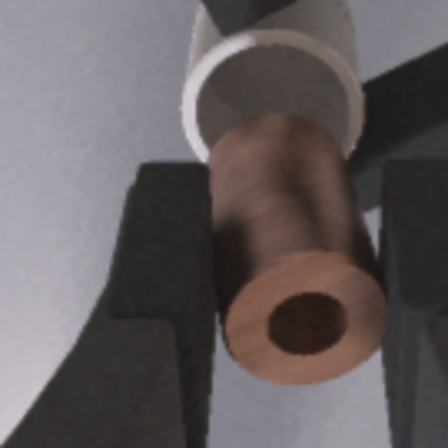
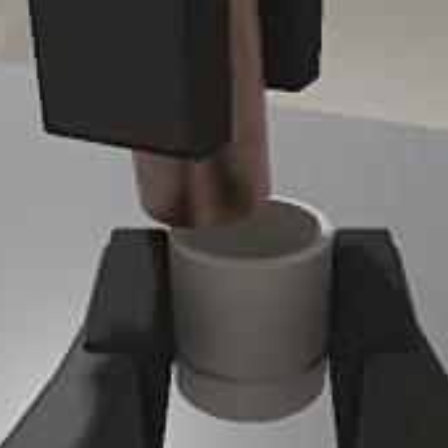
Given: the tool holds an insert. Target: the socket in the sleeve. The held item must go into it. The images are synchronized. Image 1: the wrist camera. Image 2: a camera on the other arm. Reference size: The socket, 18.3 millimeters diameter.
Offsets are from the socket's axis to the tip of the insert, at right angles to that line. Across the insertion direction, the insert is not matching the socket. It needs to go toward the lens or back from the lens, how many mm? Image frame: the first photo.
Toward the lens, 6.4 mm.

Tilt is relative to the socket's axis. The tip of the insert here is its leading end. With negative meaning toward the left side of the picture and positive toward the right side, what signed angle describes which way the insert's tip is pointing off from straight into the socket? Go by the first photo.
-7°

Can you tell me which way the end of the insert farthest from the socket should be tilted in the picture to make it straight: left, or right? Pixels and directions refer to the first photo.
Left
